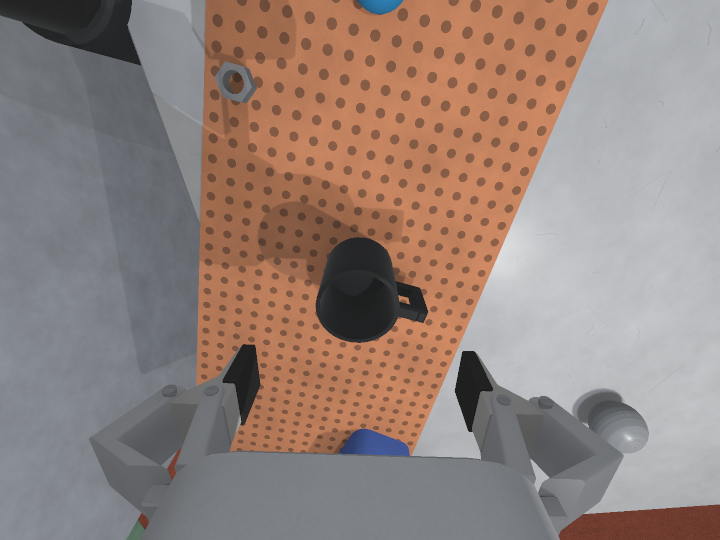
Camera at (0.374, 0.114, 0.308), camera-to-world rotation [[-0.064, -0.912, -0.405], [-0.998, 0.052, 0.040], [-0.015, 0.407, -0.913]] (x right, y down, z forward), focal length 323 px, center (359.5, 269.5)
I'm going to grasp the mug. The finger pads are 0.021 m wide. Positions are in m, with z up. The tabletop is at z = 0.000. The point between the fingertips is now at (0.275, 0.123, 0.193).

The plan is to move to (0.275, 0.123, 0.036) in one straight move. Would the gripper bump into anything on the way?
No
